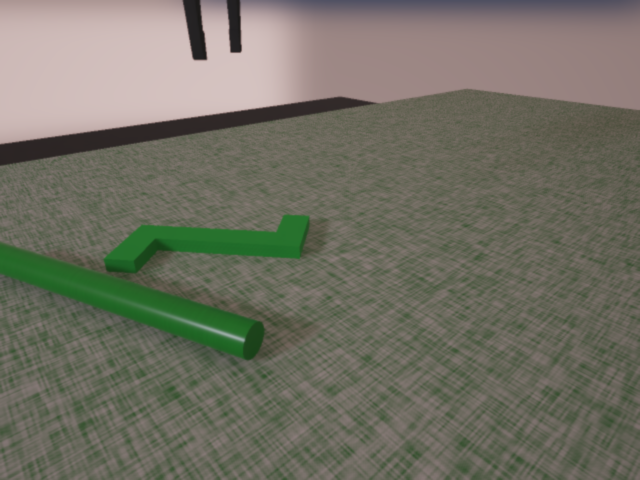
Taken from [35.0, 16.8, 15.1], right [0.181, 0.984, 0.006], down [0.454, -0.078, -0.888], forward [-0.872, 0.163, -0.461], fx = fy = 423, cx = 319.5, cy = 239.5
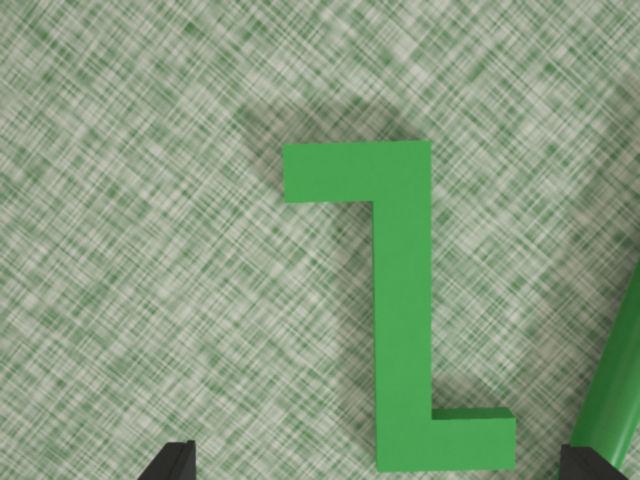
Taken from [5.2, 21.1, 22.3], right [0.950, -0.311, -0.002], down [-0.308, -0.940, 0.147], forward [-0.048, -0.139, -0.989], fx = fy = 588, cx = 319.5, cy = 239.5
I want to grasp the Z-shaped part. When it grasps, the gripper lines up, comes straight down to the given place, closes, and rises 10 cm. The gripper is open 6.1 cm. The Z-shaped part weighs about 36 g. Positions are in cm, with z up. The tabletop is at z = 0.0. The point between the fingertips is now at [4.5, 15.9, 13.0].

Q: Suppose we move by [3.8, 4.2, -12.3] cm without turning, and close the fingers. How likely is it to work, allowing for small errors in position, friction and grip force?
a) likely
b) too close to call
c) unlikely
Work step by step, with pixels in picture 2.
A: Open fingertips: [326, 151] and [495, 153]
Their height above the table: 0.8 cm
Way in: a finger hits the Z-shaped part at [323, 161].
Answer: c

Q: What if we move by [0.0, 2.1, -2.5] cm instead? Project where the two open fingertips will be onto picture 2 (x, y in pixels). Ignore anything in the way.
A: [189, 307] and [485, 310]
